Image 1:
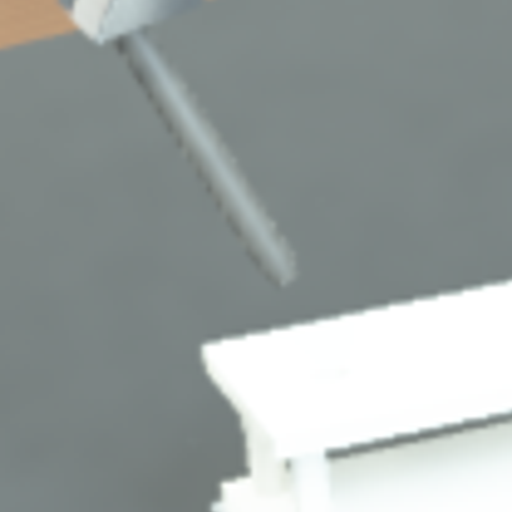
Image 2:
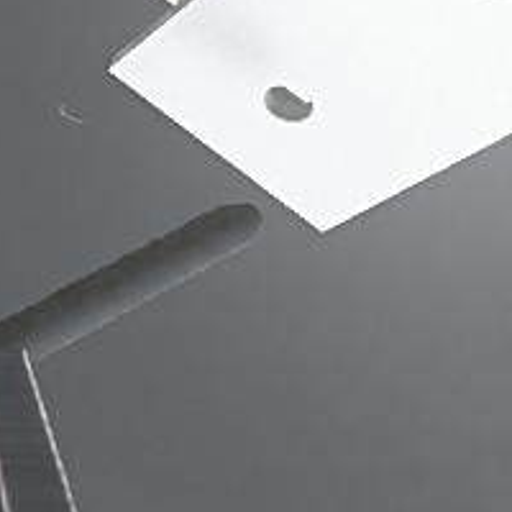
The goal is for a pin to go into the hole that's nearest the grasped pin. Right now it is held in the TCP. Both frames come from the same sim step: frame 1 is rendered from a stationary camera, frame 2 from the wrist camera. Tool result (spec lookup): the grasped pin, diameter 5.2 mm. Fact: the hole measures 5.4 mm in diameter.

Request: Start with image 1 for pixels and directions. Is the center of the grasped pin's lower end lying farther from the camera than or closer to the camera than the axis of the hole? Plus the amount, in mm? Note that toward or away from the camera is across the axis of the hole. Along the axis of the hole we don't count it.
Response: 3.1 mm closer
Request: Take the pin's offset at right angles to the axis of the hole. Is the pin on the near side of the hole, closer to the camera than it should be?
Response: Yes
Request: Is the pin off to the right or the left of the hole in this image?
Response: The left
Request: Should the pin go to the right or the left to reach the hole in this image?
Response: The right
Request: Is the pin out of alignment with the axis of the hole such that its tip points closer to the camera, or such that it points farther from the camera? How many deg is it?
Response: 23° closer
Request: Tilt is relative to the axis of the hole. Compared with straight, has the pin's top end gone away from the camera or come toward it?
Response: Away
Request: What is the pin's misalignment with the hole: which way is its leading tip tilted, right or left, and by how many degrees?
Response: Right, 26 degrees
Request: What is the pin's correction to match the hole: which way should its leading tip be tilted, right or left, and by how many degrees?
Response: Left, 26 degrees
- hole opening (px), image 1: (329, 372)
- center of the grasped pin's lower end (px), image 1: (288, 281)
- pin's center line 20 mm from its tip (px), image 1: (206, 153)
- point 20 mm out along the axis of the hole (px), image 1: (312, 236)
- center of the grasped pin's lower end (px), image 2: (252, 214)
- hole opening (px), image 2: (287, 104)
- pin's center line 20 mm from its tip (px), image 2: (115, 288)
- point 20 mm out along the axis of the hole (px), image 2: (259, 216)
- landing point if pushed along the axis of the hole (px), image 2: (273, 131)
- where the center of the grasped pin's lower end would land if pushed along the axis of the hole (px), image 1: (301, 384)
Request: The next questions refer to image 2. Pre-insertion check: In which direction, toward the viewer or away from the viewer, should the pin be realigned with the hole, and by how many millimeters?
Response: Toward the viewer, 5.0 mm
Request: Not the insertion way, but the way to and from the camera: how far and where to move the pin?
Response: 5.0 mm closer to the camera
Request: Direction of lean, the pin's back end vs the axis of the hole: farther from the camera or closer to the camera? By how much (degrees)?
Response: 3° farther
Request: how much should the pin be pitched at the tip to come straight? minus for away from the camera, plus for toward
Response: -3°
